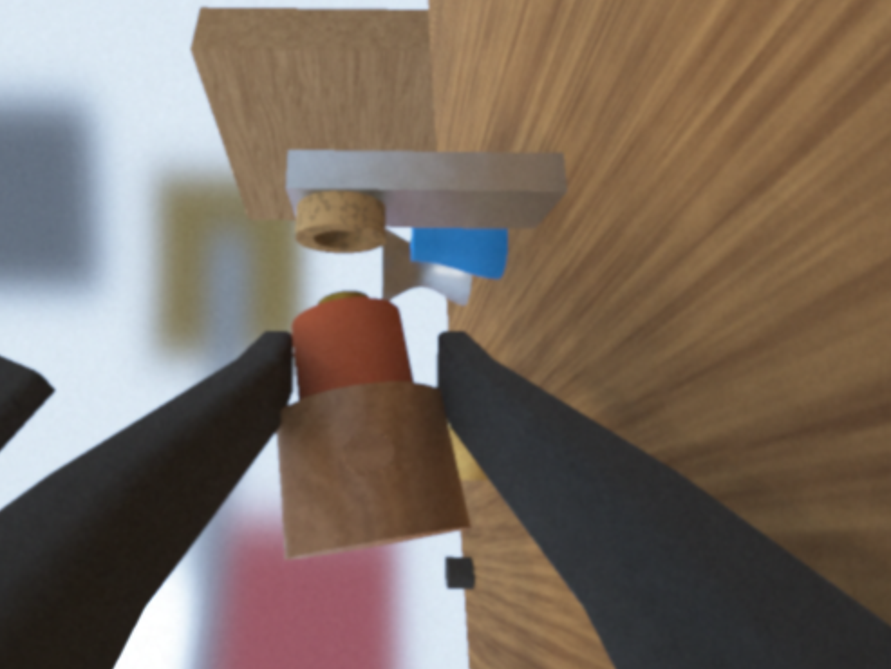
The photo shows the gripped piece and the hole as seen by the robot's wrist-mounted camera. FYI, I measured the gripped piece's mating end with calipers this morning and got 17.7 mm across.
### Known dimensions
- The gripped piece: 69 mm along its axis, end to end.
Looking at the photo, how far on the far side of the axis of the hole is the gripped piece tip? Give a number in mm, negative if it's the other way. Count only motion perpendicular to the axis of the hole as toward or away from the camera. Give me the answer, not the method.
-2
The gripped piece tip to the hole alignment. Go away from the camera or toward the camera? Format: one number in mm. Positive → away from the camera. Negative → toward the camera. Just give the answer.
+2
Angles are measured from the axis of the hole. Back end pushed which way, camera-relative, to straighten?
Away from the camera.
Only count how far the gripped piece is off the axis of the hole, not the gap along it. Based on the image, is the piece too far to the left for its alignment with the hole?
No
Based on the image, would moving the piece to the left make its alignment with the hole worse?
No
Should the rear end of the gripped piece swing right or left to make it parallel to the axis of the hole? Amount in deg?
left, 9 degrees
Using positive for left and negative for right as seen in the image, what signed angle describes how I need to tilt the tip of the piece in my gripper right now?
-9°
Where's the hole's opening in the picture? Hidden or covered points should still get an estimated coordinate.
(340, 240)
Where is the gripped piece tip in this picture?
(343, 302)
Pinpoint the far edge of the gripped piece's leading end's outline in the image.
(344, 313)
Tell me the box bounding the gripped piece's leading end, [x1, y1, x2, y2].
[317, 290, 369, 313]
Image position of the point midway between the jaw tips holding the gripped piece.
(365, 363)
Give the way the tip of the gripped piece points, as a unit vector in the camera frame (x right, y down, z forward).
[-0.15, -0.87, 0.47]
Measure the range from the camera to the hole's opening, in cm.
17.8 cm
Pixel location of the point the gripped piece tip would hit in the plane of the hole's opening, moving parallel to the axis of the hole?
(345, 238)
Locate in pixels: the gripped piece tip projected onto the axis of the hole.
(339, 303)
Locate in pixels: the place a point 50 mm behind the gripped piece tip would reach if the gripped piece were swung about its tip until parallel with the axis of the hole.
(339, 469)
